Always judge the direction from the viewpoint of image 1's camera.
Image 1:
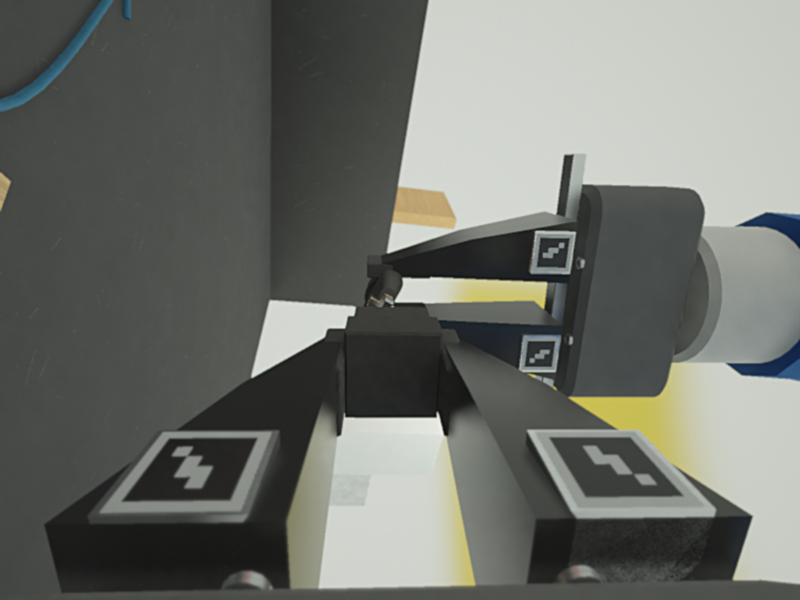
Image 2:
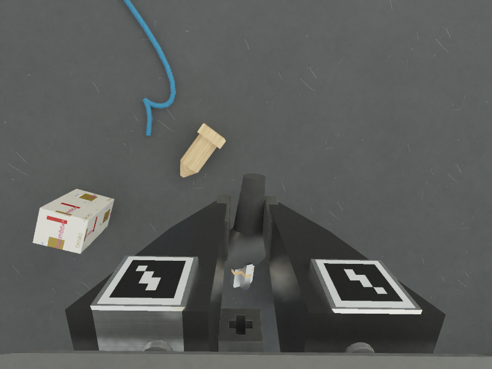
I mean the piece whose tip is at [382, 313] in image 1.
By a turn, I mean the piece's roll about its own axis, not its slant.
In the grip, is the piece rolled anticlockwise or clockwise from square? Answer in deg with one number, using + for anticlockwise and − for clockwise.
-29
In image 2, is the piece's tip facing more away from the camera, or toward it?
away
